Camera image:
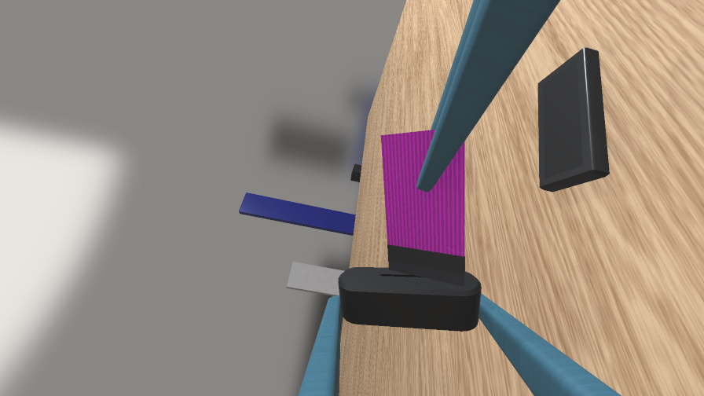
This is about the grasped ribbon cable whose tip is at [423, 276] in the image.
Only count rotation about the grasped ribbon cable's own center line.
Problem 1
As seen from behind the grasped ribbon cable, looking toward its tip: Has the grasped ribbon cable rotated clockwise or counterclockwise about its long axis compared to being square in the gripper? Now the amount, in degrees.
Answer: clockwise, 25°

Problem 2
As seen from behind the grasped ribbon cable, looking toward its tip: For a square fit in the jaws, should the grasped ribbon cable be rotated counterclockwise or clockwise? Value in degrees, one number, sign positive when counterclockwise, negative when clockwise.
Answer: 25
